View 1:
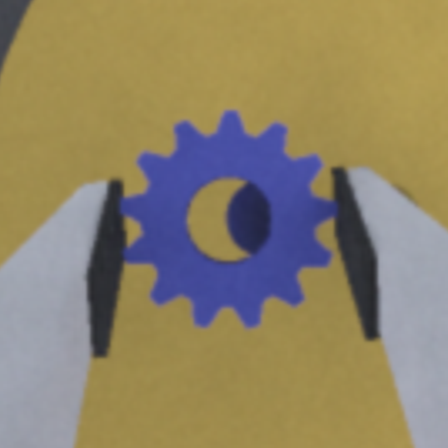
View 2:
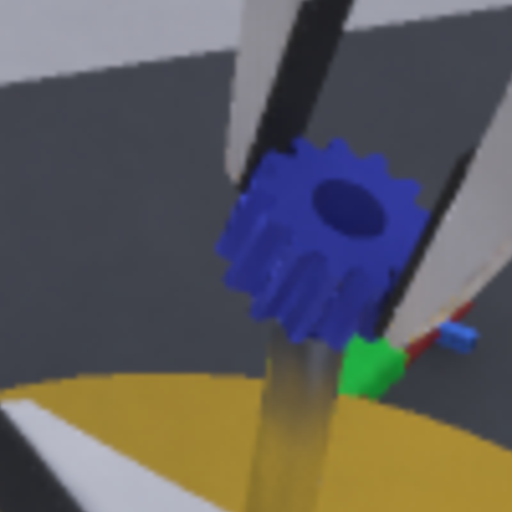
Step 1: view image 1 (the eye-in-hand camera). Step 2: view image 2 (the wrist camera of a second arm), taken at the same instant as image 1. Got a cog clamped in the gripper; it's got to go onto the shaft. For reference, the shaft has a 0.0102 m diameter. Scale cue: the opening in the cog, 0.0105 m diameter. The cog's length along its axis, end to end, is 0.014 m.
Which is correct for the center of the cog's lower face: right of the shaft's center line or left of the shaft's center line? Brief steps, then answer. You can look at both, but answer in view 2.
Leading end at [306, 275], shaft at [312, 319]
Gap along the axis ≈ 6.1 mm
Pushed straight on, it lands at [300, 313]
Its miss has a component of 13.0 px left
Scale that way ≈ 7.5 px/mm
Offset = 13.0 / 7.5 = 1.7 mm
=> Left
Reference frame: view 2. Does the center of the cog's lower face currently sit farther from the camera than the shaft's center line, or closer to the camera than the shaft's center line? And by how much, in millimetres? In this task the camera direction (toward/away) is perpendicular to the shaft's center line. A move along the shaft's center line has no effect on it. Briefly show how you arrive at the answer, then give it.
View 2: leading end at [306, 275], shaft at [312, 319]
View 1: leading end at [229, 219], shaft at [261, 218]
Let g be the gap along the axis, d the offset away from view 2's camera, and s the offset to the right in view 2
s ≈ -1.7 mm
In view 2 it looks 5.9 mm out along the axis: 0.86 g + 0.51 d = 5.9
In view 1 it looks 0.1 mm across the axis (down is positive): -0.79 d - 0.61 s = 0.1
Solving: g = 6.2 mm, d = 1.2 mm
=> Farther, 1.2 mm
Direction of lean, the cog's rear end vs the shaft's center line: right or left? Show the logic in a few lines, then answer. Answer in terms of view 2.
Leading end at [306, 275]
10 mm back along its center line: [337, 226]
If it were straight, that would be at [317, 210]
The difference has a component of 22.8 px right
At about 7.75 px/mm, that's 22.8 / 7.75 = 2.9 mm
Its rear end leans asin(2.9 / 10) = 17° that way, so its leading end points left
=> Right
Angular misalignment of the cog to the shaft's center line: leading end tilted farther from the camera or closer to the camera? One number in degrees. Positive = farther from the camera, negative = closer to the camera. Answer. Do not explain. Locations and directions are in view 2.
14
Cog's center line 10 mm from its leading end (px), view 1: [229, 219]
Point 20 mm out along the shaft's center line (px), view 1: [201, 219]
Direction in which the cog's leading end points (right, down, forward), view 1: [-0.07, 0.05, 1.00]
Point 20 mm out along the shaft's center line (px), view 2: [334, 190]
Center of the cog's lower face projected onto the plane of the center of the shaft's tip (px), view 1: [246, 219]
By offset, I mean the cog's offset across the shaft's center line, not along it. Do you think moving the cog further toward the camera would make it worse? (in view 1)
No
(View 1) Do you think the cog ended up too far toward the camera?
No
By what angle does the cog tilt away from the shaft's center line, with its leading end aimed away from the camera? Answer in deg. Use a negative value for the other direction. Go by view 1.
22
